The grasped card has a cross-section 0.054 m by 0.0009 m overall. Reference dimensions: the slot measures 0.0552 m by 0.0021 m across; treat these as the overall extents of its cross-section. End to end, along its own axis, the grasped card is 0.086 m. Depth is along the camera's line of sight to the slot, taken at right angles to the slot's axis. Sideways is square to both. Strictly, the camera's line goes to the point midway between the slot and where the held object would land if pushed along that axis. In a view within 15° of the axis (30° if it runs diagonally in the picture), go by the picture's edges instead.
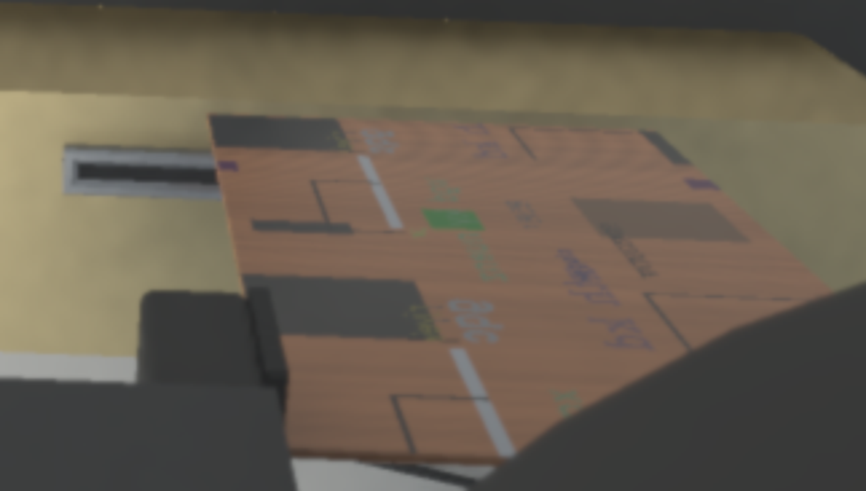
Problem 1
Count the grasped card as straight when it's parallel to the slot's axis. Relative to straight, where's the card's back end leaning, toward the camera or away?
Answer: It's leaning toward the camera.
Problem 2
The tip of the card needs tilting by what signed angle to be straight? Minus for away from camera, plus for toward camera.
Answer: +2°
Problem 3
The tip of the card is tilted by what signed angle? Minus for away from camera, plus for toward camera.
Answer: -2°
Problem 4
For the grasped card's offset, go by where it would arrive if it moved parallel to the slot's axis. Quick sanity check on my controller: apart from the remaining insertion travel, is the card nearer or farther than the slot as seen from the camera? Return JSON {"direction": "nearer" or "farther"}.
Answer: {"direction": "nearer"}
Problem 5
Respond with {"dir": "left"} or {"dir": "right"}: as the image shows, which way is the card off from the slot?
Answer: {"dir": "right"}
